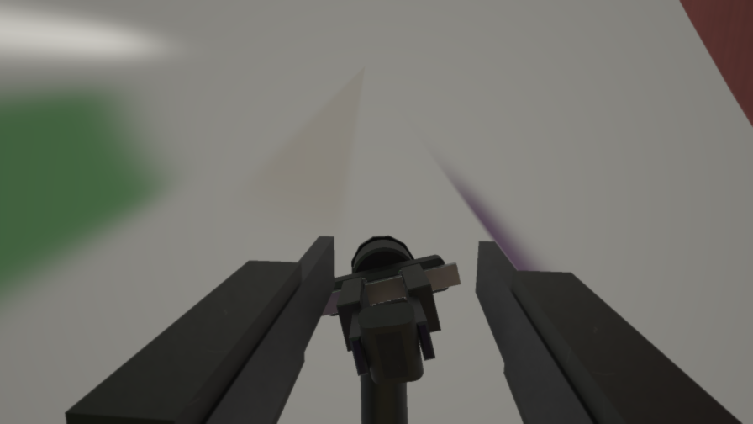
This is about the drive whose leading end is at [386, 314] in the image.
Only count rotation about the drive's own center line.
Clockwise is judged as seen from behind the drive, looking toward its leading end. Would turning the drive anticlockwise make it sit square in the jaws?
no
